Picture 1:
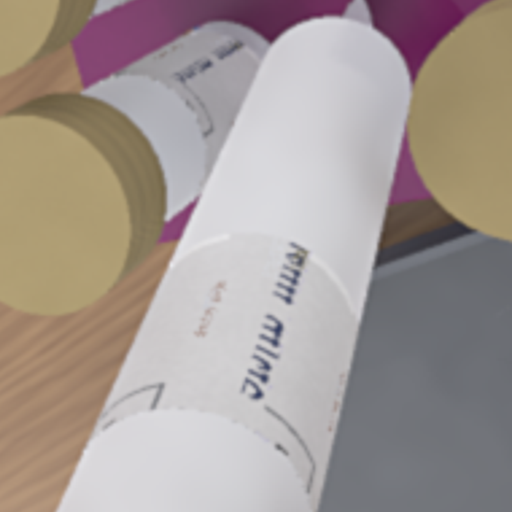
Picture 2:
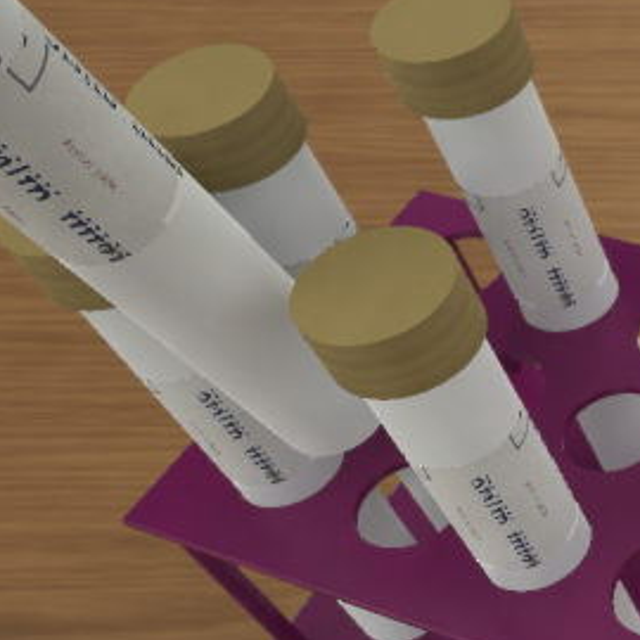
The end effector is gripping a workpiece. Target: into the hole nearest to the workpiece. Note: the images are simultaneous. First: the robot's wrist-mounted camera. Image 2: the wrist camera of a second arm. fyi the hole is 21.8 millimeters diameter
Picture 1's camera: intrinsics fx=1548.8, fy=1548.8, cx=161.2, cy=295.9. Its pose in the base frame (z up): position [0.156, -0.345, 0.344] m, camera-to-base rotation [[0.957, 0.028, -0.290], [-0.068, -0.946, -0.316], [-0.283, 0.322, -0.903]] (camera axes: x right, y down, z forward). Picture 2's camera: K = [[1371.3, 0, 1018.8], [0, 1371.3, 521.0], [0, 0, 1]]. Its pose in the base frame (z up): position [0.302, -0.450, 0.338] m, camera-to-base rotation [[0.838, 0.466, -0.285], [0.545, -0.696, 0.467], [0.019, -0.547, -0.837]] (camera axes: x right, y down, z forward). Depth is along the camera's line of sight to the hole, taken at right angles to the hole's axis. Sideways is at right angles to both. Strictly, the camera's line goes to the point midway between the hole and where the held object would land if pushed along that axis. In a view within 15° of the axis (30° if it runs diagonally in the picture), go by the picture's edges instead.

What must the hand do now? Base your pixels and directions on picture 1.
Tilt the workpiece's tail end 8° left and 10° up in the image, pivoting on its leading end. Move the workpiece 3.3 mm right. Then slide it straight in.
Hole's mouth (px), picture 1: (402, 52)
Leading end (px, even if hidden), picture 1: (334, 87)
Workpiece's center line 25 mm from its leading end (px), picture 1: (307, 166)
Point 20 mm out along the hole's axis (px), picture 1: (370, 80)
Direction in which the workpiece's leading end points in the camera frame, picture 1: [0.22, -0.50, 0.84]
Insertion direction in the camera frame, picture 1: [0.36, -0.33, 0.87]
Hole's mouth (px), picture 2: (408, 502)
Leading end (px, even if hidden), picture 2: (336, 406)
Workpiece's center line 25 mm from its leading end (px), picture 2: (259, 337)
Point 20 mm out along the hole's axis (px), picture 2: (363, 439)
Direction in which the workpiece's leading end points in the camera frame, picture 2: [0.05, 0.38, 0.92]
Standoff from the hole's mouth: 26.9 mm
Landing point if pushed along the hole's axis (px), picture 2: (399, 493)
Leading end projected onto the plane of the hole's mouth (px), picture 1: (381, 49)
